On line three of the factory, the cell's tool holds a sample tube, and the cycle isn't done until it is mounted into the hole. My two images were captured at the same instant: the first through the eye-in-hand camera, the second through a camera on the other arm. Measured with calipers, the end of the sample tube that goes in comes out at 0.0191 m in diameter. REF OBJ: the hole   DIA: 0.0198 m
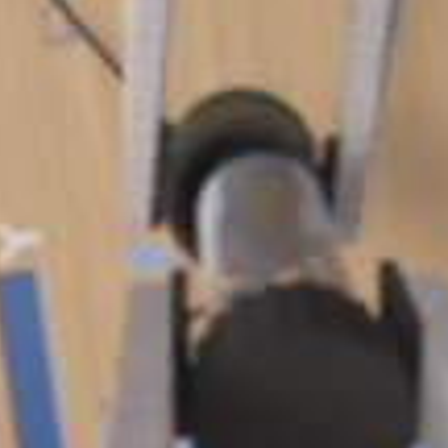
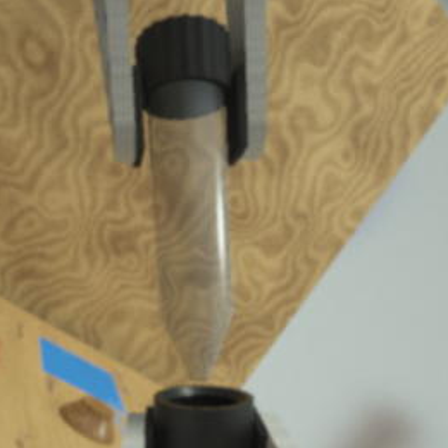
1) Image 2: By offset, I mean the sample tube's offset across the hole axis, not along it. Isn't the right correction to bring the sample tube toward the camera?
No
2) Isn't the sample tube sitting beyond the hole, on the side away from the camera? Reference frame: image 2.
No
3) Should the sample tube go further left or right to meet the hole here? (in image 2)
right
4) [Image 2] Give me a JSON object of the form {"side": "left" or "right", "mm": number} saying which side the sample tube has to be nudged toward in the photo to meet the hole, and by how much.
{"side": "right", "mm": 1.0}
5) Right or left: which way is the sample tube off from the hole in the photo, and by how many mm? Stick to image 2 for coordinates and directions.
Left, 1.0 mm
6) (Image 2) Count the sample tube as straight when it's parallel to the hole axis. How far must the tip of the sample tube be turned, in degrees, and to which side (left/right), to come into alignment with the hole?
4 degrees, left
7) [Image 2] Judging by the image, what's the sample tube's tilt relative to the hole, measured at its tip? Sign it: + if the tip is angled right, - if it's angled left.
4°
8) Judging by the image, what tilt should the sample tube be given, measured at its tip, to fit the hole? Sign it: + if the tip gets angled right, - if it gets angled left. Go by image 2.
-4°
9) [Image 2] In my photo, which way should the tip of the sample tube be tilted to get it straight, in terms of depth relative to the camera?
Away from the camera
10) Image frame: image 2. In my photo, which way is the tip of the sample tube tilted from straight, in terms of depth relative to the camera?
Toward the camera
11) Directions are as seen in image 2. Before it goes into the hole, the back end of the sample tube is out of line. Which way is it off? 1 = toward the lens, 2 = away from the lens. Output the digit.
2
